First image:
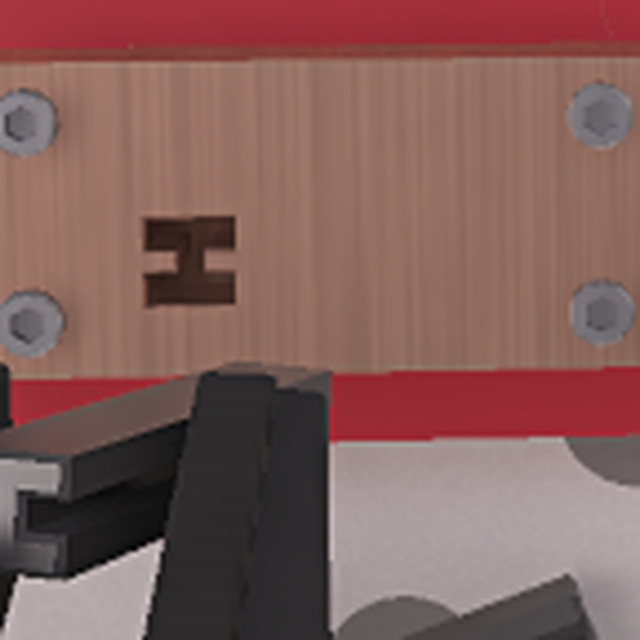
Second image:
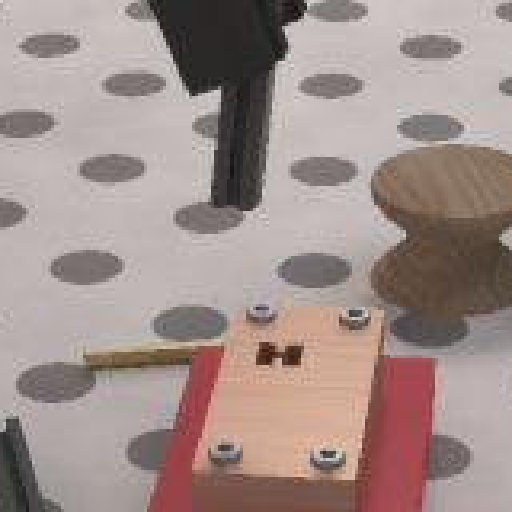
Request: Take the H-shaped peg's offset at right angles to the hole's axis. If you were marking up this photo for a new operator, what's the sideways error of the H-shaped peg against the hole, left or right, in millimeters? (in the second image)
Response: Left, 8.1 mm
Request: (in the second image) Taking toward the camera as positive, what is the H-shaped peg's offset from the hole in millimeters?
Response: 10.4 mm
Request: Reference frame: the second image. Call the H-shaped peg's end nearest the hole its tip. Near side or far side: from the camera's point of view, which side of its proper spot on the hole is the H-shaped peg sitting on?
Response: Near side
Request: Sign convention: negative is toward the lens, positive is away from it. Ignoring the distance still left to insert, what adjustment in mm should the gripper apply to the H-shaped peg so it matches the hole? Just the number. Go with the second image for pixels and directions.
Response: 10.4
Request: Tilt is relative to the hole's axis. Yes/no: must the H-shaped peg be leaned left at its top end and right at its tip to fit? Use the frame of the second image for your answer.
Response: yes
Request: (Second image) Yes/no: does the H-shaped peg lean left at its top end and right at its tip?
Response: no
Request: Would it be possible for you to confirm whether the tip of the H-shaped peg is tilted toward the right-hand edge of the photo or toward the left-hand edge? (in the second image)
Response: It is tilted toward the left-hand edge.
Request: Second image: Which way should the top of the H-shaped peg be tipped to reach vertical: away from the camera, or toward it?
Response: toward
